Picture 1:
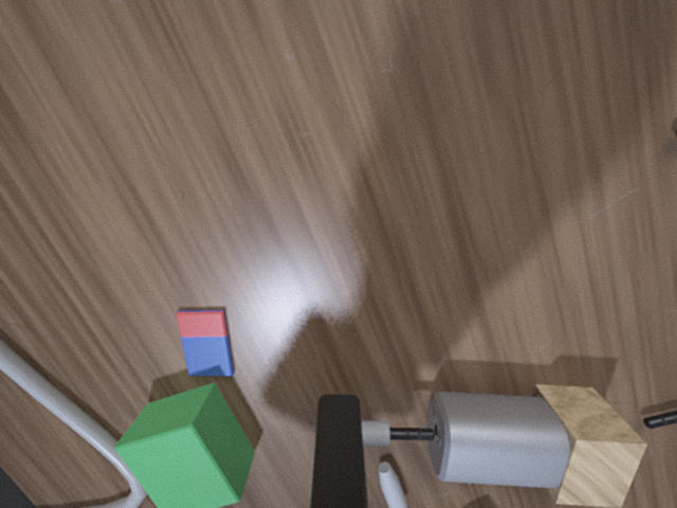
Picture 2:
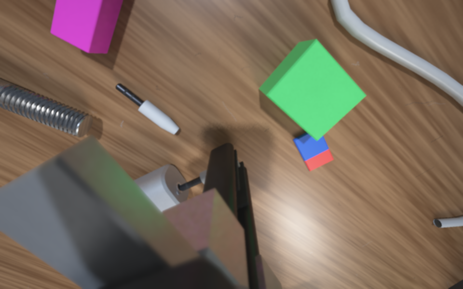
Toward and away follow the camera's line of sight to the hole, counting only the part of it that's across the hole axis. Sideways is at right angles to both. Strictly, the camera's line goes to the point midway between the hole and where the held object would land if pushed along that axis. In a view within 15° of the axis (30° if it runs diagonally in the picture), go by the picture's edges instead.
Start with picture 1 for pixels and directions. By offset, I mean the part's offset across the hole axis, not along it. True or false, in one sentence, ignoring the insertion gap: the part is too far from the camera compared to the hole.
False, it is not too far from the camera.

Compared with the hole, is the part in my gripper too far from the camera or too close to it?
It's too close to the camera.

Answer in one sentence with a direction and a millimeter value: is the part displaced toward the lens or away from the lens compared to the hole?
It is displaced 1 mm toward the lens.

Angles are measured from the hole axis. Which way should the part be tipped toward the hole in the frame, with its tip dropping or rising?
dropping

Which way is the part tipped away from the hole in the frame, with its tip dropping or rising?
rising

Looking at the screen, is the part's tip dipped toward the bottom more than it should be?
No

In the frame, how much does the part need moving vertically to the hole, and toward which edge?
1 mm, toward the top edge

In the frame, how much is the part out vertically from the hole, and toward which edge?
1 mm, toward the bottom edge

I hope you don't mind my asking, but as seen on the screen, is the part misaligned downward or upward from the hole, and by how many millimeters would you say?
Downward, 1 mm
